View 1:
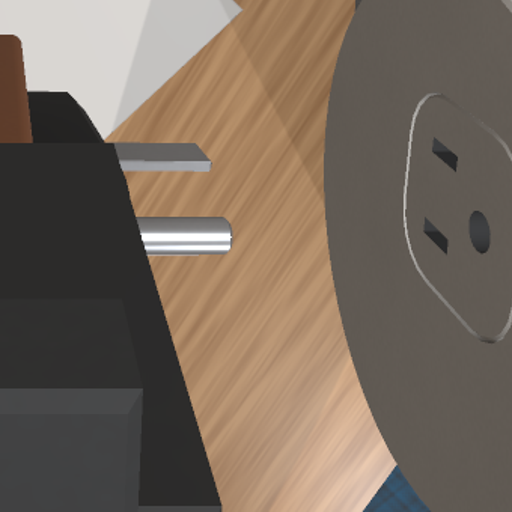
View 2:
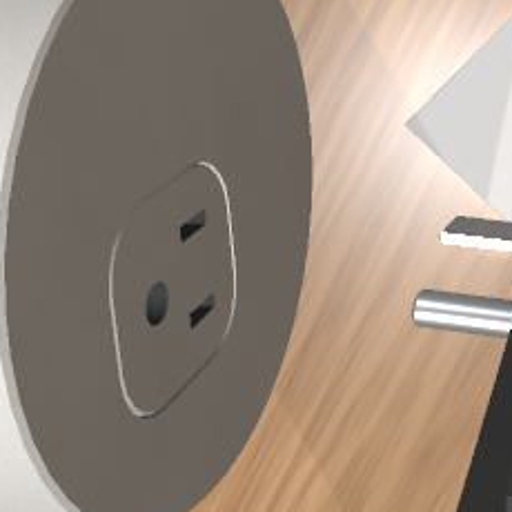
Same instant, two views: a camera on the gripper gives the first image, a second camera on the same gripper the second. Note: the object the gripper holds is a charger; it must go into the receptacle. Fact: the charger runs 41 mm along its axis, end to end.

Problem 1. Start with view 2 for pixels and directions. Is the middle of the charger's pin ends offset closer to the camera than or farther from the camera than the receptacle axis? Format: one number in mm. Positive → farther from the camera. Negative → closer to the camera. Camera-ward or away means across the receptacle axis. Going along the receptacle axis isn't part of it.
+0.9

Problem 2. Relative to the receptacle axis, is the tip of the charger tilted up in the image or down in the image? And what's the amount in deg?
6° up

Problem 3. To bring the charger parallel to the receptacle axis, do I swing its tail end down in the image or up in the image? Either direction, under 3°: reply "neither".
up

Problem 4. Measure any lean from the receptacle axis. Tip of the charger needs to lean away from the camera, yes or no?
No

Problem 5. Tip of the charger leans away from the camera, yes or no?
Yes

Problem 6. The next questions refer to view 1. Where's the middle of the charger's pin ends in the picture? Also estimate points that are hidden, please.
(212, 215)

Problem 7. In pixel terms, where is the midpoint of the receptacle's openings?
(457, 211)

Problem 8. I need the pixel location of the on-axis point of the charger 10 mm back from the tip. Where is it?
(141, 215)

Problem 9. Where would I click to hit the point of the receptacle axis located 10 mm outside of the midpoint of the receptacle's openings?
(387, 213)

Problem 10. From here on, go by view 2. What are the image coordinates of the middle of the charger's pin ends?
(433, 287)

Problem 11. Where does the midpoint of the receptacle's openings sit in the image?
(179, 284)

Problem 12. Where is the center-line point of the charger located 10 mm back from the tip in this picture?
(506, 296)

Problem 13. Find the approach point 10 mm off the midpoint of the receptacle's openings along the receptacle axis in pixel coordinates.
(252, 286)

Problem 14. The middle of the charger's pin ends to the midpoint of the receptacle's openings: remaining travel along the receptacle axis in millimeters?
34.2 mm

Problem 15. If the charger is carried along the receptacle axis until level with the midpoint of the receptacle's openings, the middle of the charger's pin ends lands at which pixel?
(183, 280)

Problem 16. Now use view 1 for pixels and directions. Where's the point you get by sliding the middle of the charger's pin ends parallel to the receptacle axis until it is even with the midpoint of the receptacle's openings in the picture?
(454, 208)

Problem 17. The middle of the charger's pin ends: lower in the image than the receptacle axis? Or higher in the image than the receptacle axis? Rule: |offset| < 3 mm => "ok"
ok

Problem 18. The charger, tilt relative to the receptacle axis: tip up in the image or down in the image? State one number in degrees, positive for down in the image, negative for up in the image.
+2

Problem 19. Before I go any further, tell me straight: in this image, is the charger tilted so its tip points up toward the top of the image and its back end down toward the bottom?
No
